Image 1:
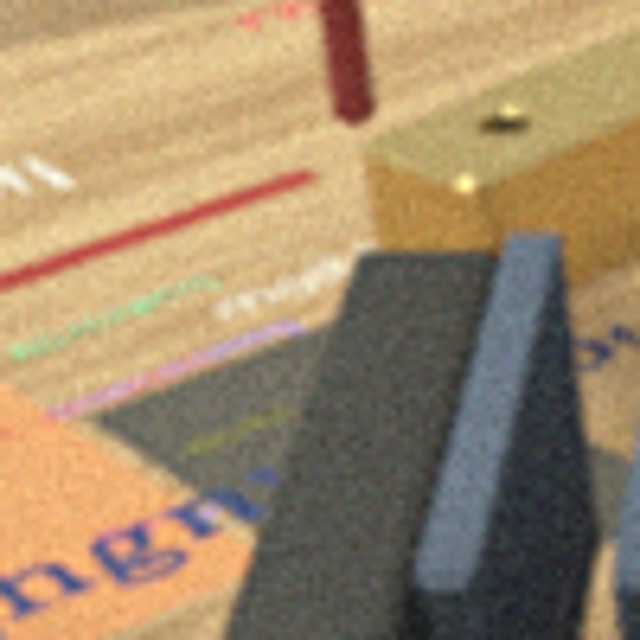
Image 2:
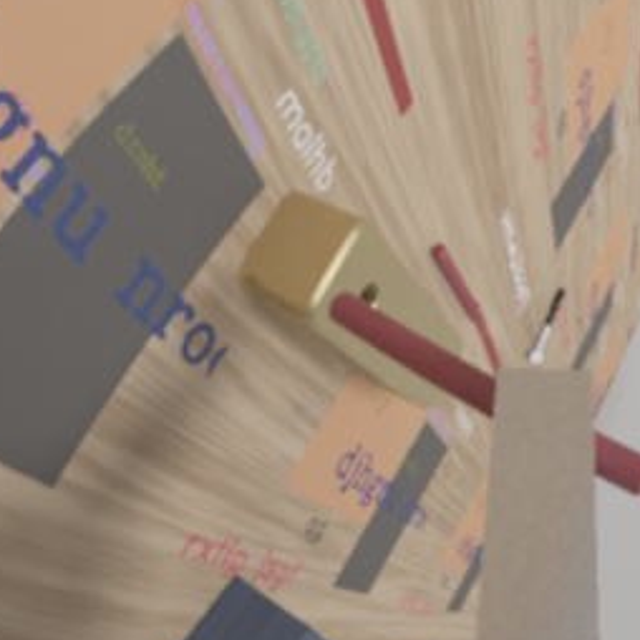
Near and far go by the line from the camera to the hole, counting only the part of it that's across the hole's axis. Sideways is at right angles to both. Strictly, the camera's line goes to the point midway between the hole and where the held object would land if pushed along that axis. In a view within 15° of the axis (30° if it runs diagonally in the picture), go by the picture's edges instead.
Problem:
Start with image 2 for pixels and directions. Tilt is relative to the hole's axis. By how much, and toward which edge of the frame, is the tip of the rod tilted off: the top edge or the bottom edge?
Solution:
5° toward the top edge
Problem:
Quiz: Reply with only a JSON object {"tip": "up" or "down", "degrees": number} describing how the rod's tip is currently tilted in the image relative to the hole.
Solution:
{"tip": "up", "degrees": 5}
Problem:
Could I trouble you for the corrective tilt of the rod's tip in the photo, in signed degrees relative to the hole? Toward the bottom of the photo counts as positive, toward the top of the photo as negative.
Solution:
+5°
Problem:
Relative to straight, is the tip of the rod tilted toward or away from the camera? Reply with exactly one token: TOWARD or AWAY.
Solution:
AWAY
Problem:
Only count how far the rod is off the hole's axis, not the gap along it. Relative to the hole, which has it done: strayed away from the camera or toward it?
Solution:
toward
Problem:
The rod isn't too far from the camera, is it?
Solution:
No, it isn't.
